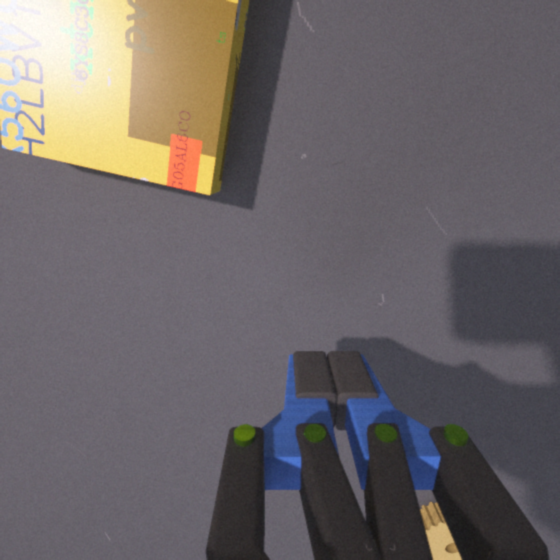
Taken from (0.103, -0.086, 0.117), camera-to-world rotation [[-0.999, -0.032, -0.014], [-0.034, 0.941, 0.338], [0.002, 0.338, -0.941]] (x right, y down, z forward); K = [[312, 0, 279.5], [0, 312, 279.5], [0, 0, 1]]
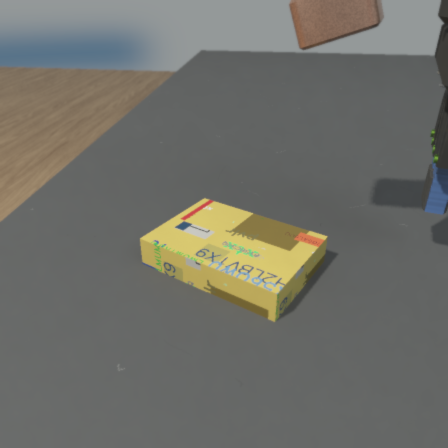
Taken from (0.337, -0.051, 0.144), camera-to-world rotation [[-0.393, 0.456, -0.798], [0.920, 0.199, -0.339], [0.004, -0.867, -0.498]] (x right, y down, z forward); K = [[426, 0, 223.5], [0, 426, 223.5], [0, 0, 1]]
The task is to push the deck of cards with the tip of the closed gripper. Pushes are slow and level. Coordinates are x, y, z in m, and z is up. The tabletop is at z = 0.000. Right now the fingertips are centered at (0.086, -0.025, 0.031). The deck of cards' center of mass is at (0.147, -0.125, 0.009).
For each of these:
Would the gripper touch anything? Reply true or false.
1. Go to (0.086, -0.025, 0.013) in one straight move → false
